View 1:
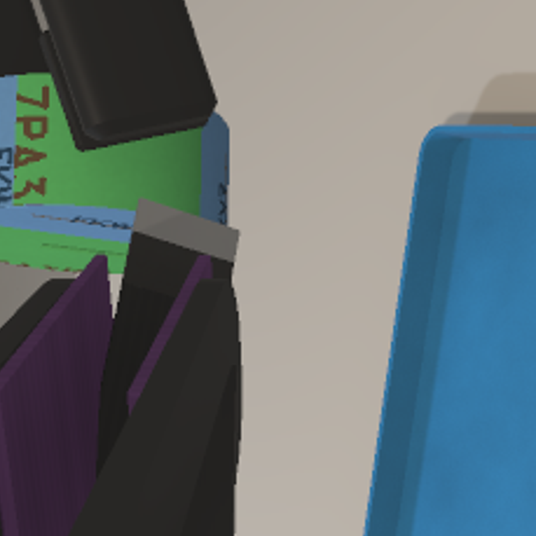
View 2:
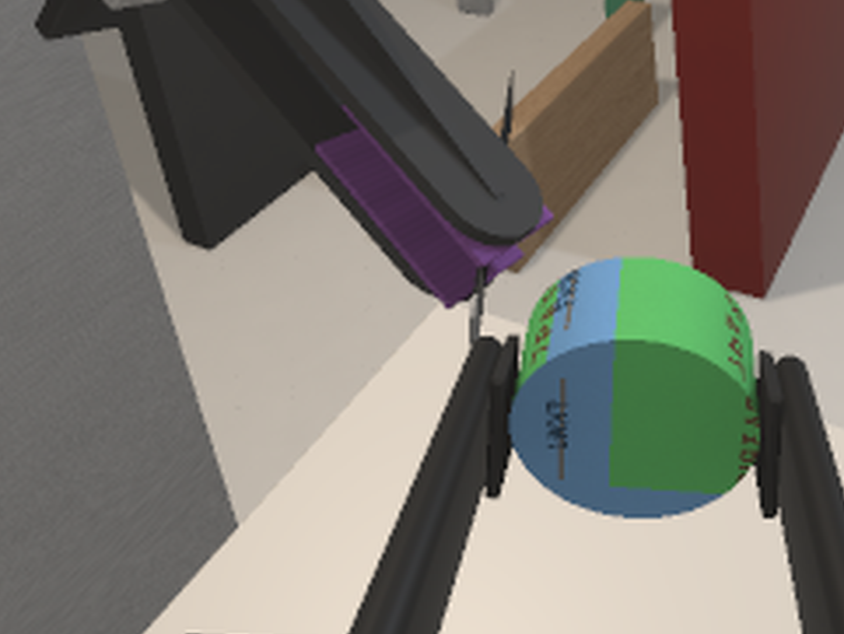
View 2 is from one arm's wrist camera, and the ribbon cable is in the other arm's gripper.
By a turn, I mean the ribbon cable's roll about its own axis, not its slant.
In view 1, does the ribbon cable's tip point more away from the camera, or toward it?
Away
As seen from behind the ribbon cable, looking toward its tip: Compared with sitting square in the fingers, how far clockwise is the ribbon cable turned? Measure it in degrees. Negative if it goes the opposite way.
30
